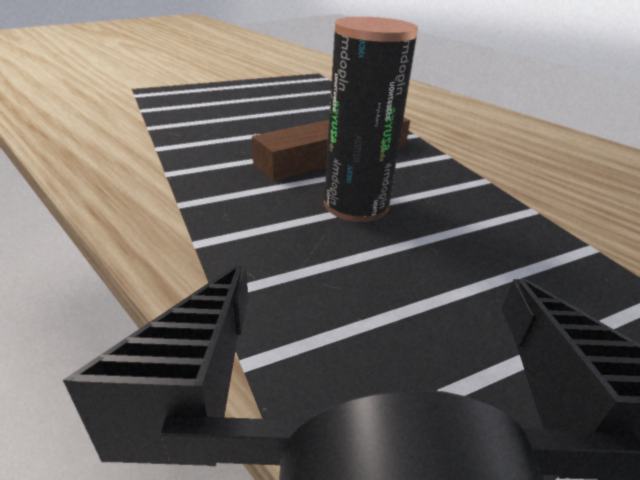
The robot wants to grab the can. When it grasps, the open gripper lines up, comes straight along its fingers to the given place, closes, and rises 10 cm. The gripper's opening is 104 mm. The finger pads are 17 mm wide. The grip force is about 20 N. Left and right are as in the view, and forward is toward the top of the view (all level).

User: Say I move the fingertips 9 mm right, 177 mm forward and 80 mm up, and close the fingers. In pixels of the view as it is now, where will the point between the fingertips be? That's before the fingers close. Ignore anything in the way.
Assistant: [378, 1]

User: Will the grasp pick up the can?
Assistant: No

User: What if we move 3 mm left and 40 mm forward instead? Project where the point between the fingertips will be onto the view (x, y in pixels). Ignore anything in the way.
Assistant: [363, 230]

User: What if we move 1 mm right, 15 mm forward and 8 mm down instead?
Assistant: [375, 279]

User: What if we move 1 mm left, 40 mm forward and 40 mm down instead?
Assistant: [358, 294]

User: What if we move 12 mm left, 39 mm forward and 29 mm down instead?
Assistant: [338, 278]

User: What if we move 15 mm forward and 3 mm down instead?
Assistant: [373, 270]

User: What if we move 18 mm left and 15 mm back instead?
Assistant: [333, 315]

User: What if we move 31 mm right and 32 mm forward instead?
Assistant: [437, 244]

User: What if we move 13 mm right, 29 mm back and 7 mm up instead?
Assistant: [427, 332]
